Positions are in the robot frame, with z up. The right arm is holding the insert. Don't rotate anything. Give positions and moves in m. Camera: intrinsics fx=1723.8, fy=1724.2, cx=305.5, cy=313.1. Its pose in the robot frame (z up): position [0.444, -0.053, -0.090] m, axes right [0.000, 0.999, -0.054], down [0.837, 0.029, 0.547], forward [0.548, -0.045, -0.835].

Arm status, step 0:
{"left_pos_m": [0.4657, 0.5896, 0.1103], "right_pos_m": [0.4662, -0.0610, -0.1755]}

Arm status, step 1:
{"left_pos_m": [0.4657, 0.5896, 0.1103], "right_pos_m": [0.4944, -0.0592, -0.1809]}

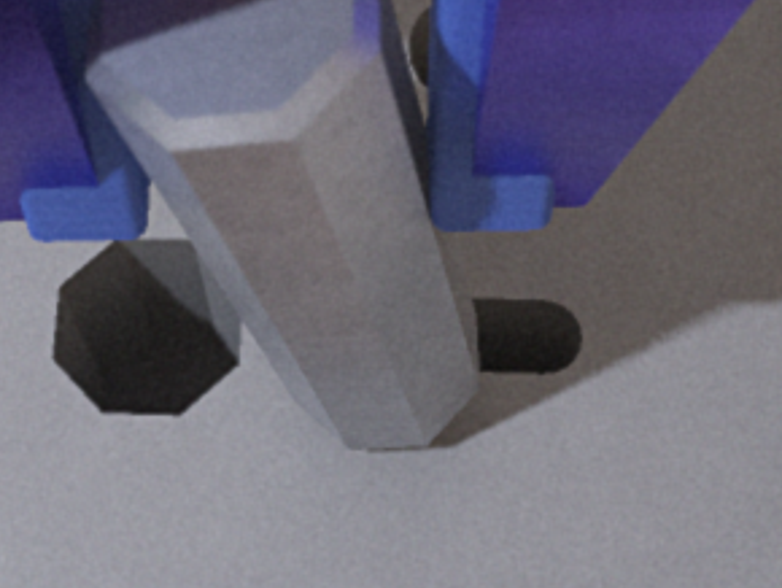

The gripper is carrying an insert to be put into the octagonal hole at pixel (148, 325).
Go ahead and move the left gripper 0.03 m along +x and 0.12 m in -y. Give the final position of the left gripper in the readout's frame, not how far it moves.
[0.4957, 0.4696, 0.1103]
